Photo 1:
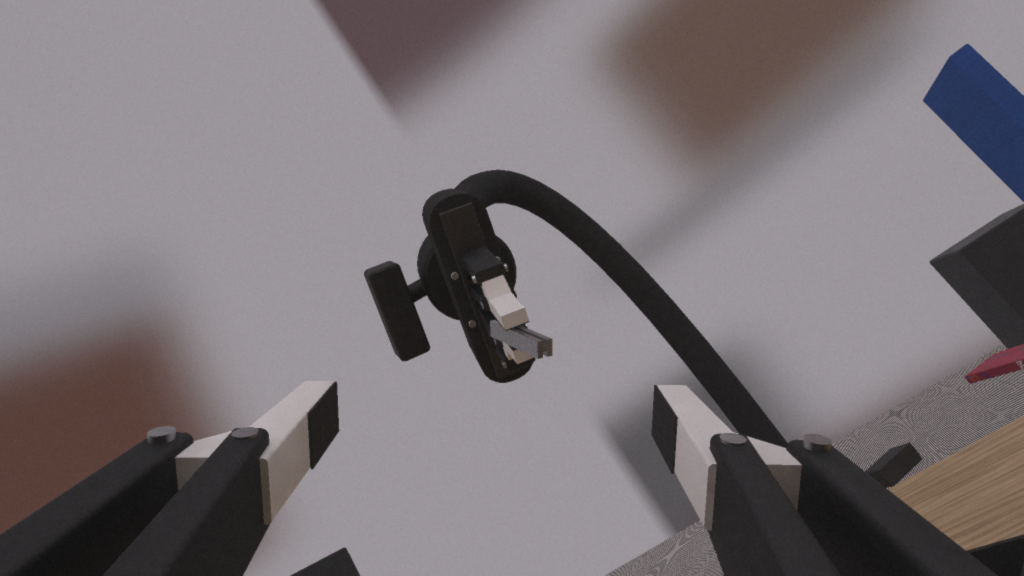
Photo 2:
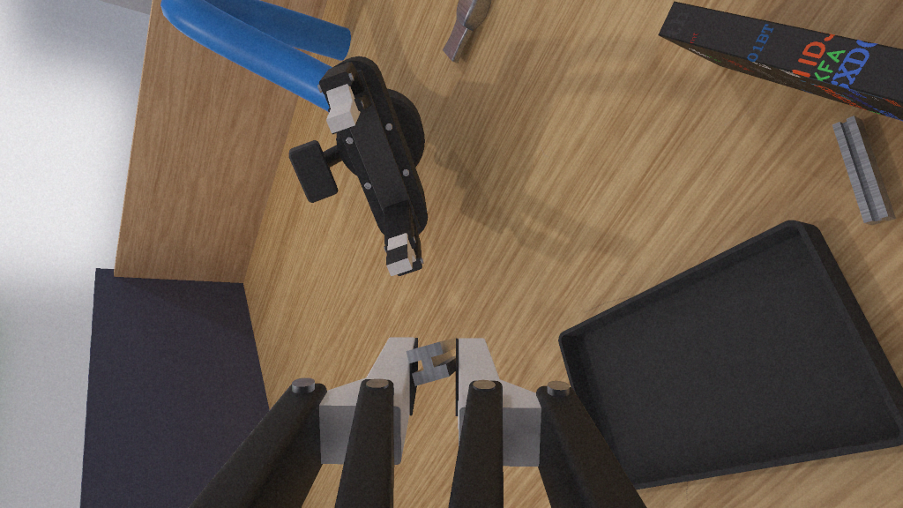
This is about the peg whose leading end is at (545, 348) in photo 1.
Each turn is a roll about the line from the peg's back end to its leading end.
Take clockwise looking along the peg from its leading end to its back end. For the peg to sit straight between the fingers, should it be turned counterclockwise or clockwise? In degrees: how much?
16.4° counterclockwise
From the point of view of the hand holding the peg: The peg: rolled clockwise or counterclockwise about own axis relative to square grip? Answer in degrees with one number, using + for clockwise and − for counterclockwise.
-16.4
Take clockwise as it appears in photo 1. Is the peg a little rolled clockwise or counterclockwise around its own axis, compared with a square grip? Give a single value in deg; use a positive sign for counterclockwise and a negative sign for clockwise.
-16.4
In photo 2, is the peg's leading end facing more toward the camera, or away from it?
away
